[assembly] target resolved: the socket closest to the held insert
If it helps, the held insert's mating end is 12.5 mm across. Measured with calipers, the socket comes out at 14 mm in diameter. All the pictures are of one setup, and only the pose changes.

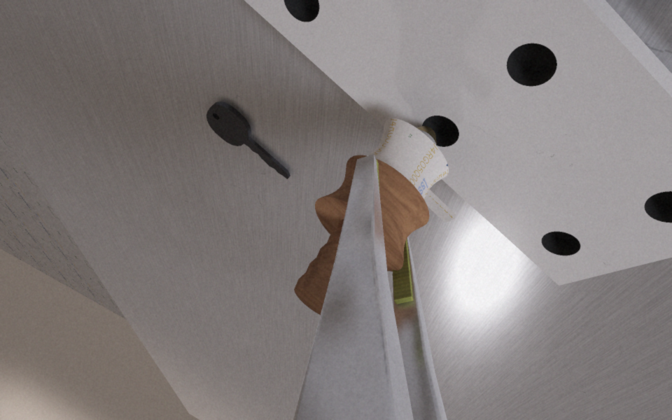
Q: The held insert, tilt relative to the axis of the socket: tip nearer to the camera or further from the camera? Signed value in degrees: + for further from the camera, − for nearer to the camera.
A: -2
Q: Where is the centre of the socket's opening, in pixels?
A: (440, 131)
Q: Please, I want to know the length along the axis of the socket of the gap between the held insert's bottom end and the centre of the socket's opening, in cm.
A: 0.1

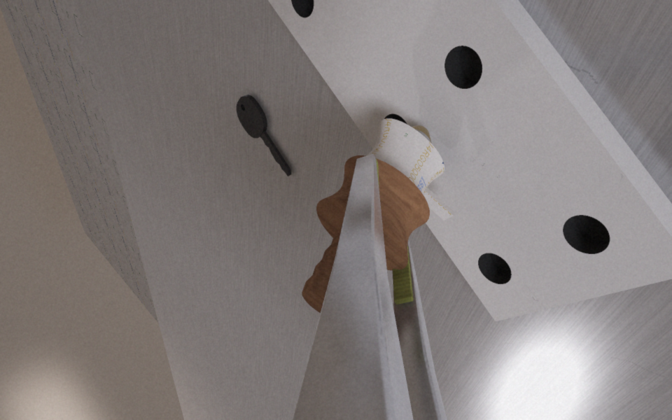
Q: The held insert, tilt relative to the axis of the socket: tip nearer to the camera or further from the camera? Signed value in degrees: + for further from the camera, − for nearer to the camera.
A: 5
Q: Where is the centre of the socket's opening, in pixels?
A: (395, 130)
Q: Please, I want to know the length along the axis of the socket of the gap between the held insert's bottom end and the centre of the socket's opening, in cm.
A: 0.3

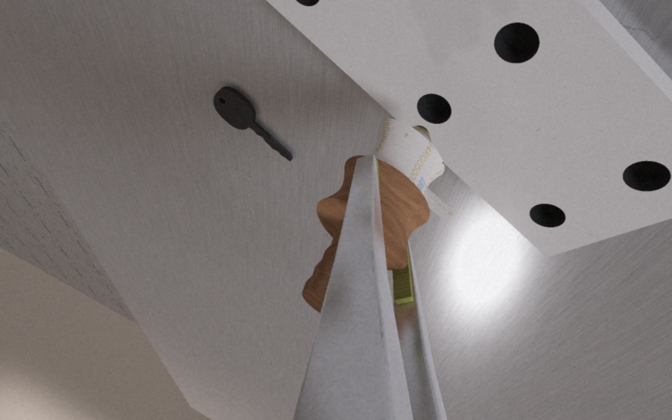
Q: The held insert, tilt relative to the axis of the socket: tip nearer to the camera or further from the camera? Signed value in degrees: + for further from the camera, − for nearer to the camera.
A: 0
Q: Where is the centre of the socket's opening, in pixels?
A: (433, 109)
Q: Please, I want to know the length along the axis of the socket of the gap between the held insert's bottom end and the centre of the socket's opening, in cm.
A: 1.6

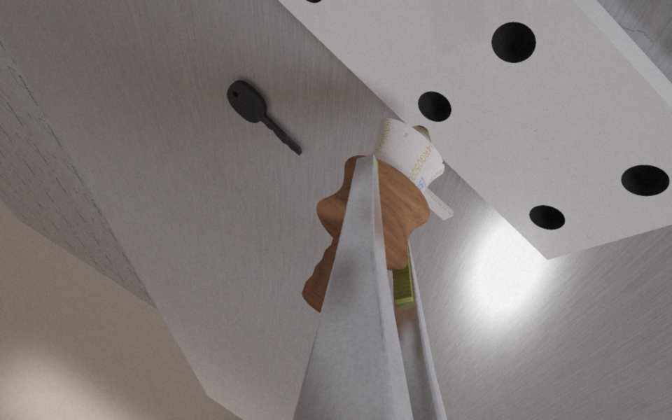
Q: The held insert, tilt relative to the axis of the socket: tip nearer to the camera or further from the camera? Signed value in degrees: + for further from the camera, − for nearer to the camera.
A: 2
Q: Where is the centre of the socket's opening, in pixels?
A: (434, 106)
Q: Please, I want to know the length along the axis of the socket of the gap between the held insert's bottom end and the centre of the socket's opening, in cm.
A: 1.8
